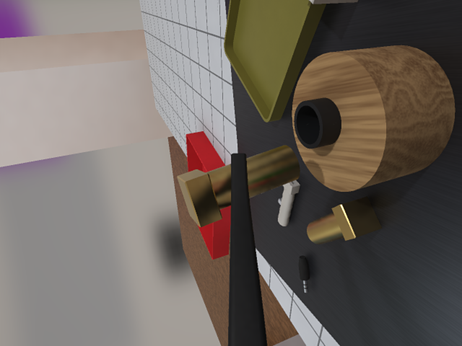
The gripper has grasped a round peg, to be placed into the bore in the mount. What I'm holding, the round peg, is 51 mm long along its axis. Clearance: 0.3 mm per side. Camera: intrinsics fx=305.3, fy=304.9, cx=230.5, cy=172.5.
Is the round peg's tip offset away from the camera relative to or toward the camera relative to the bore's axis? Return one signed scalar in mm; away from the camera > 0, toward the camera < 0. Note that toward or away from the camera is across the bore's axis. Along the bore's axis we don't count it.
6.0
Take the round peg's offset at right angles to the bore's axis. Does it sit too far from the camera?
Yes.
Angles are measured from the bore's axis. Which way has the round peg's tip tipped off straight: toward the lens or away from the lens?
Toward the lens, by 2°.
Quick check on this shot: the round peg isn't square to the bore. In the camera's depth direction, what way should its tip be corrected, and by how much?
Away from the camera, 2°
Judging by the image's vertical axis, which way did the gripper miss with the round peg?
Down
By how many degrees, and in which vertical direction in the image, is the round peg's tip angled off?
7° up
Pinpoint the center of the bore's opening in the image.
(307, 125)
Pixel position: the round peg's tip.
(289, 162)
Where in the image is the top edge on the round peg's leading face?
(283, 145)
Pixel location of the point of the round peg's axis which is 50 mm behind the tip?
(189, 199)
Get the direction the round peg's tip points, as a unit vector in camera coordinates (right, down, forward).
[0.90, -0.33, 0.28]
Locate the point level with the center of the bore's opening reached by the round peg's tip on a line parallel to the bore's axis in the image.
(306, 158)
